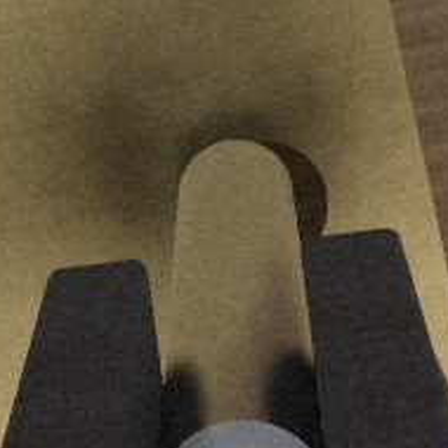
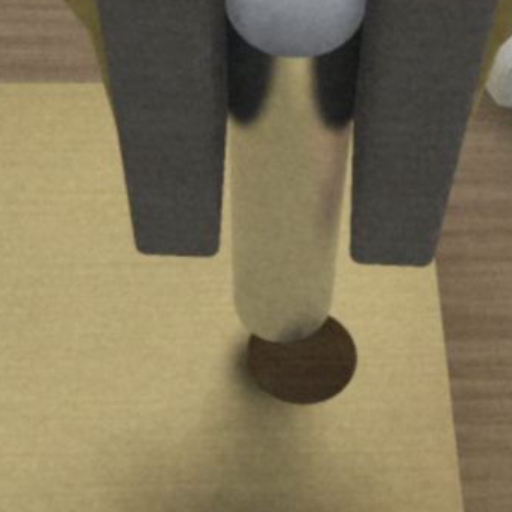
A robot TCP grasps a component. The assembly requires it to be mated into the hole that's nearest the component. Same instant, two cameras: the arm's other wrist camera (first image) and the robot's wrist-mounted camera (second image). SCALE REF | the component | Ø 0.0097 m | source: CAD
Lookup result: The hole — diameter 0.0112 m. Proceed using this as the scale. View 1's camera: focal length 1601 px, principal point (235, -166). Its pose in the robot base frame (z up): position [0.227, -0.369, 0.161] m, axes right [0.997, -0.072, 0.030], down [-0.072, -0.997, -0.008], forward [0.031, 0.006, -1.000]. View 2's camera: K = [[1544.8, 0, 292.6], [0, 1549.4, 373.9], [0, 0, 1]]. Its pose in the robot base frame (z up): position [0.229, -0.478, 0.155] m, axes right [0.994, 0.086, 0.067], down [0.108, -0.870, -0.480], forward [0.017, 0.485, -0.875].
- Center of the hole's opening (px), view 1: (264, 205)
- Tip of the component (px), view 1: (236, 195)
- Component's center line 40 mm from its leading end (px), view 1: (241, 426)
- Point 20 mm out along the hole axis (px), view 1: (277, 263)
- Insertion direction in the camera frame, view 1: [-0.03, 0.01, 1.00]
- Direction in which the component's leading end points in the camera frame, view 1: [-0.01, -0.12, 0.99]
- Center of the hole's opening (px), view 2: (301, 355)
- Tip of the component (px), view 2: (282, 296)
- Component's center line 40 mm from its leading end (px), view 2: (292, 68)
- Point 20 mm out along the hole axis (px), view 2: (318, 245)
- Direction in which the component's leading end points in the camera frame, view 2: [-0.02, 0.37, 0.93]
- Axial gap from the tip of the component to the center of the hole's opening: 6.7 mm
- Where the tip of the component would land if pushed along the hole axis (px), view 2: (278, 331)
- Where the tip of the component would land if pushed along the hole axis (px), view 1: (233, 179)

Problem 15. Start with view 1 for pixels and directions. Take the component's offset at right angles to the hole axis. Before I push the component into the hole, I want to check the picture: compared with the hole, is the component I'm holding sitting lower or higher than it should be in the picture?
higher

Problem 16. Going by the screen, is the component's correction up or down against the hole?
The correction is down on the screen.

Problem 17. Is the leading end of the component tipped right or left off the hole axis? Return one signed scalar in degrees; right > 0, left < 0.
+1

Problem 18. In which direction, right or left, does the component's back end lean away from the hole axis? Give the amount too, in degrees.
Left, 1 degree

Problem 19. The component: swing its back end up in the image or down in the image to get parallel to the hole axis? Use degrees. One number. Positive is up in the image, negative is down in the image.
+7

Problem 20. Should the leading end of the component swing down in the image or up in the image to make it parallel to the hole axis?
Down

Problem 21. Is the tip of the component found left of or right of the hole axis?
Left

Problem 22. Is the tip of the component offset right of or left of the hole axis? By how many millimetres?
Left, 2.8 mm
